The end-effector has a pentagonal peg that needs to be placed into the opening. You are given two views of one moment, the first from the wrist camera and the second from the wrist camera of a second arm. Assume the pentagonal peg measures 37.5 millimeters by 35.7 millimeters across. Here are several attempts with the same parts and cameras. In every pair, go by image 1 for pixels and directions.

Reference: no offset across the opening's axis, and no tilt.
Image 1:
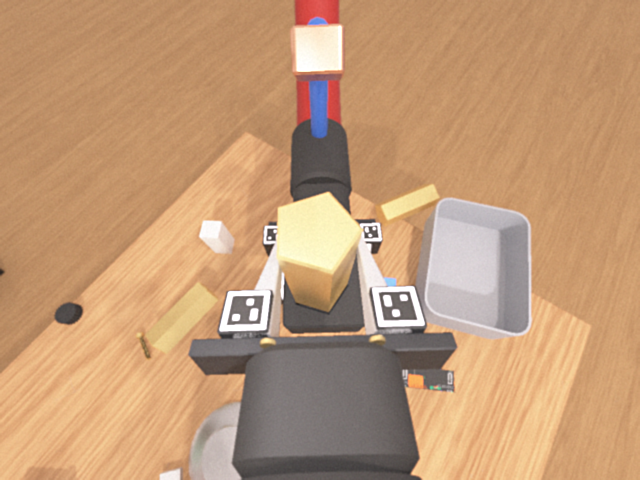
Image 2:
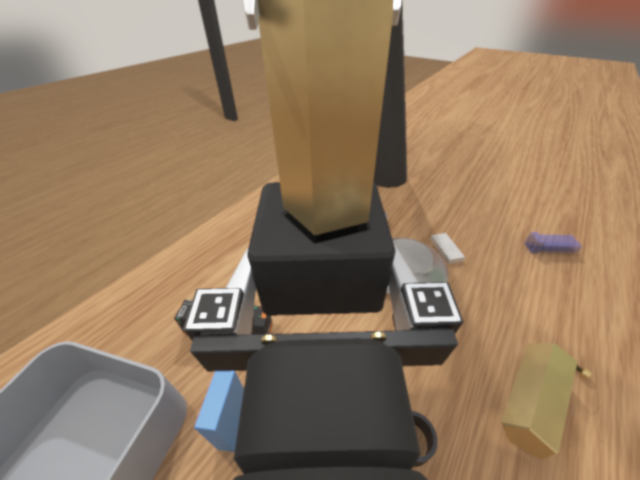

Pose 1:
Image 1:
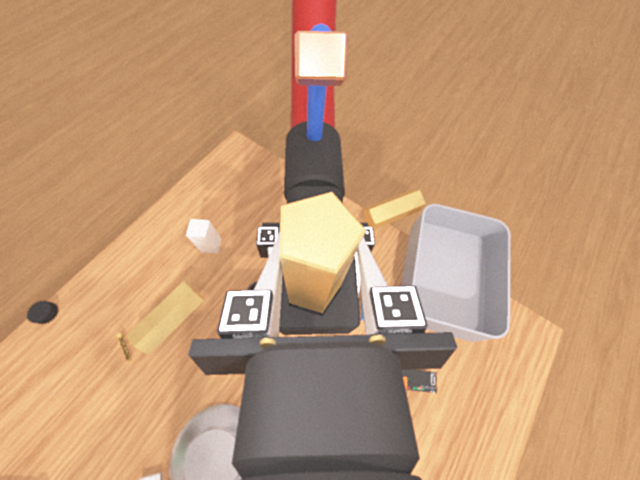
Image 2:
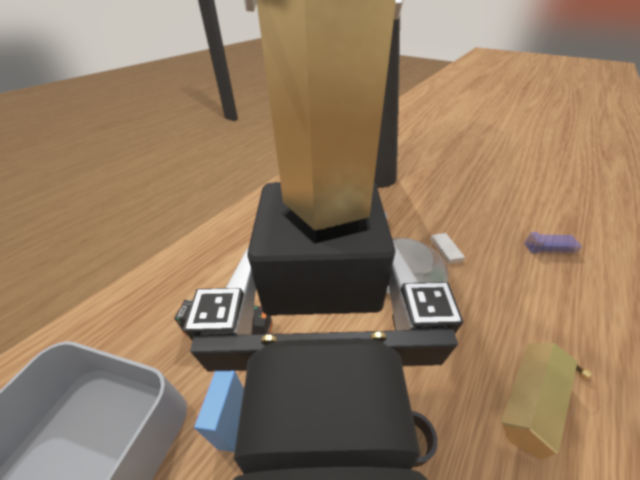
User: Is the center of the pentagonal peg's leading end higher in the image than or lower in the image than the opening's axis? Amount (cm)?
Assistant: 0.00 cm
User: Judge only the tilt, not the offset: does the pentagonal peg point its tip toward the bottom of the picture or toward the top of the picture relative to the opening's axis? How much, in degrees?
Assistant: 0.3° down
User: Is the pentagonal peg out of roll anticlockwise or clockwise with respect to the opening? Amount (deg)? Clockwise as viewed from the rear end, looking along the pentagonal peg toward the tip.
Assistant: 0.0°

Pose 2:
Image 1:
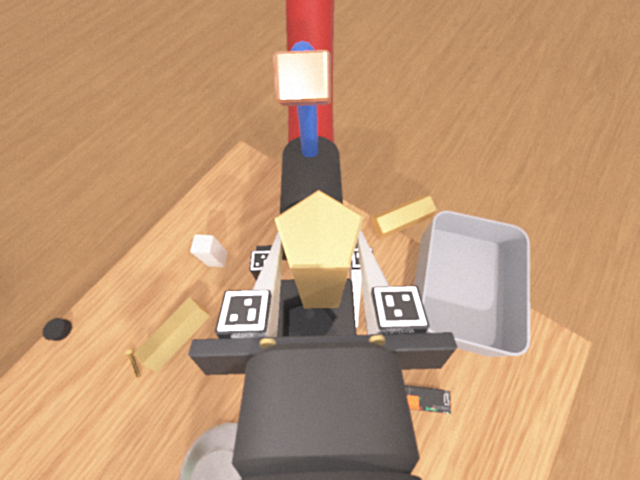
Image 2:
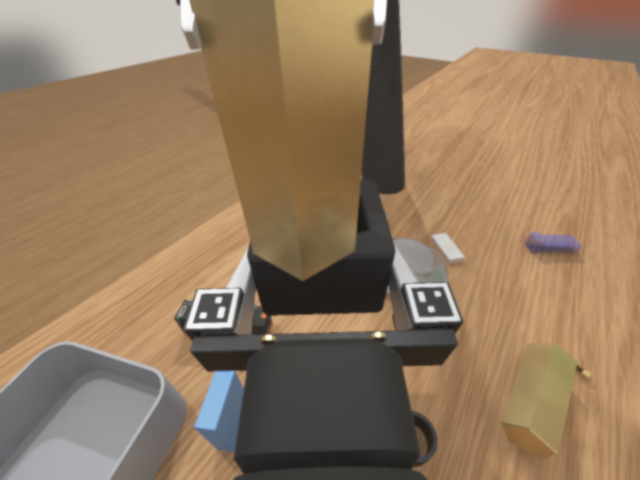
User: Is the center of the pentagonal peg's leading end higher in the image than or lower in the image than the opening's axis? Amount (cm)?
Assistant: 2.16 cm higher
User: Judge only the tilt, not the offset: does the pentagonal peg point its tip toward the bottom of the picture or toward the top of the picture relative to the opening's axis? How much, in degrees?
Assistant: 0.0°
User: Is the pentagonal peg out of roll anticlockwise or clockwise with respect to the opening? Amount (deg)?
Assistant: 17.5° anticlockwise

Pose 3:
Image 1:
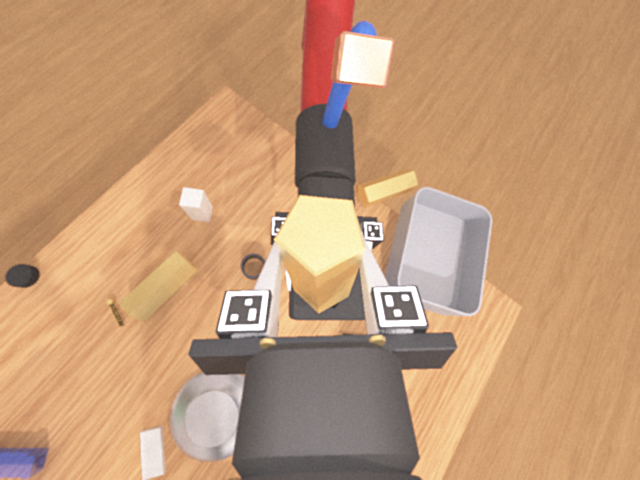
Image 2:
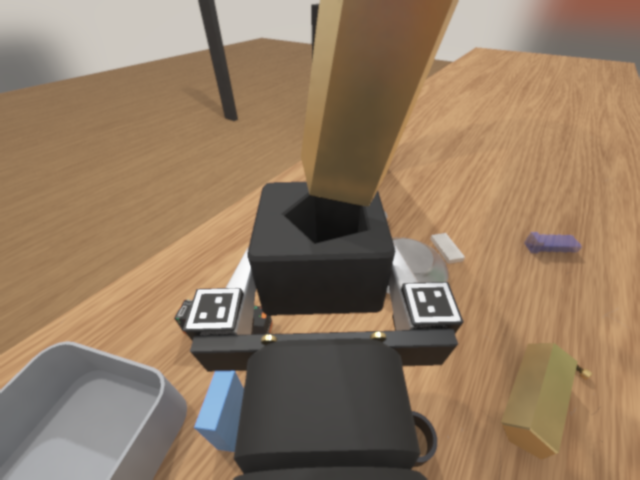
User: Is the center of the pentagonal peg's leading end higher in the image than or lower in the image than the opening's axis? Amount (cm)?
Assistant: 0.41 cm lower
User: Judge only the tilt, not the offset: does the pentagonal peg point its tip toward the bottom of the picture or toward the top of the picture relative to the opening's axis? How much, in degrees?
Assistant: 8.9° down
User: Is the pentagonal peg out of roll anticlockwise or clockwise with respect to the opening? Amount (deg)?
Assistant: 25.6° clockwise

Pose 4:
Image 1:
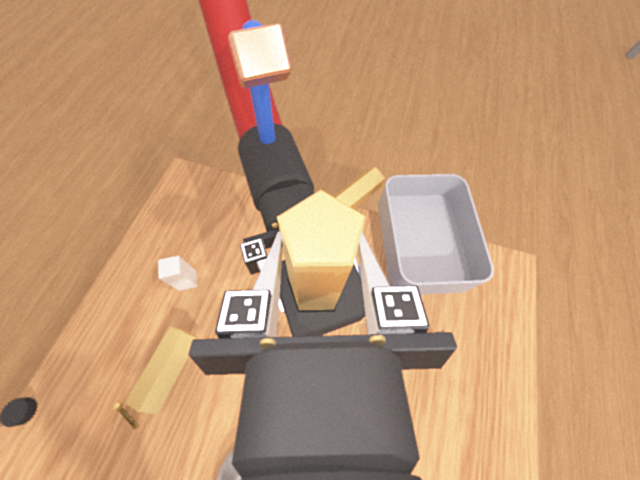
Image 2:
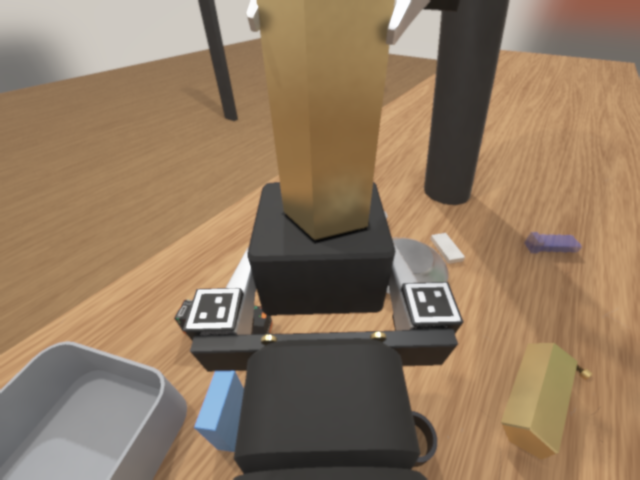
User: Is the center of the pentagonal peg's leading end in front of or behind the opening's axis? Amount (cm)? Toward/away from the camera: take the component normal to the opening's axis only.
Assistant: 0.01 cm behind
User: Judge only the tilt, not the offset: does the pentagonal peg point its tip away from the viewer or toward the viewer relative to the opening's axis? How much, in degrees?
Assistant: 0.1° away
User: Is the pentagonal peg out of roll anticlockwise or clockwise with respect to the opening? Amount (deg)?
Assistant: 0.0°
